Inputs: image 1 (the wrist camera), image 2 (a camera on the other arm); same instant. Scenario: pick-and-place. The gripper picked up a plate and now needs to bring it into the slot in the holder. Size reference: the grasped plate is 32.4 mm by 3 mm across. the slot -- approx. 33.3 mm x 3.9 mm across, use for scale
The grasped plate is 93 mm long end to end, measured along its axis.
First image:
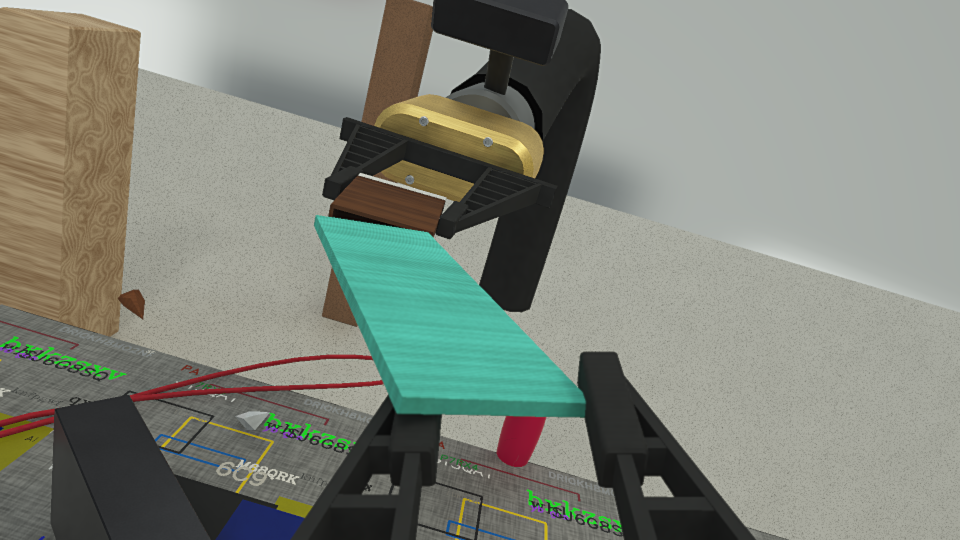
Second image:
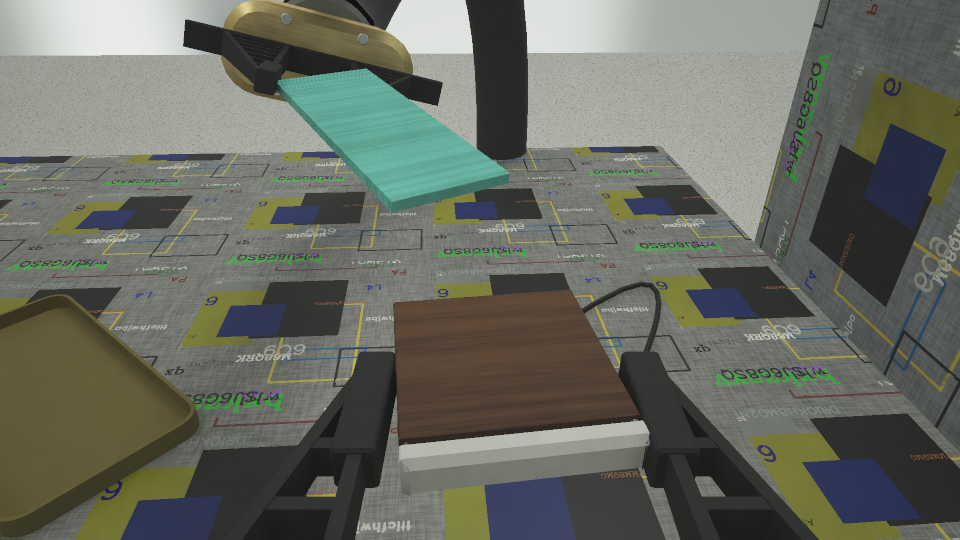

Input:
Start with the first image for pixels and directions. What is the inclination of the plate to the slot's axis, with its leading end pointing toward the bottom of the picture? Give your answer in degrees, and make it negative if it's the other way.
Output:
1.0
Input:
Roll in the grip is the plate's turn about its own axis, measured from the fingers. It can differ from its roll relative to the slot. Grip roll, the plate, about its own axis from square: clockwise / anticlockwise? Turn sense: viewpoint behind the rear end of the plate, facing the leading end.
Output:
Clockwise
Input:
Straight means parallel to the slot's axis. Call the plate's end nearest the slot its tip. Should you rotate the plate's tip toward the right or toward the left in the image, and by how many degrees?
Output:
Toward the right, 24.3°
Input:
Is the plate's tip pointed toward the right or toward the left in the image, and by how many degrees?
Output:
Toward the left, 24.3°
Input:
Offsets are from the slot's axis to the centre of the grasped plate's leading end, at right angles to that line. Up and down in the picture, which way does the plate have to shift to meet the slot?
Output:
Down
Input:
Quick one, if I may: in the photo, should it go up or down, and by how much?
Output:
Down, 11.5 mm
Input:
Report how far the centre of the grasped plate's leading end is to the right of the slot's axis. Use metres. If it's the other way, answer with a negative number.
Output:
0.0056
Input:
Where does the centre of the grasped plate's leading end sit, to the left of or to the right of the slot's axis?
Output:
Right
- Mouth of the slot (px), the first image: (380, 226)
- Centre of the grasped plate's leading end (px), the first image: (372, 228)
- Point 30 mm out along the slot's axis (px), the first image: (359, 260)
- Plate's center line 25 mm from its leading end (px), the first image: (394, 258)
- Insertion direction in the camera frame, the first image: [0.05, -0.39, 0.92]
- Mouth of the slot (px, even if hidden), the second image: (483, 309)
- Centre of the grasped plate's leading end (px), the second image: (453, 192)
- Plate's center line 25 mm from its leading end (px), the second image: (408, 152)
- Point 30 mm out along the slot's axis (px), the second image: (465, 246)
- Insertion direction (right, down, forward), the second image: [0.14, 0.46, -0.87]
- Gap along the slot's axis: 0.0342 m
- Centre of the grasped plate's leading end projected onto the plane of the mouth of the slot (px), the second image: (472, 255)
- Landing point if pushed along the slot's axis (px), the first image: (394, 194)
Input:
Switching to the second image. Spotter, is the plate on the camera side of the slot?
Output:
Yes
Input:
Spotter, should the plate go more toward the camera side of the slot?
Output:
No
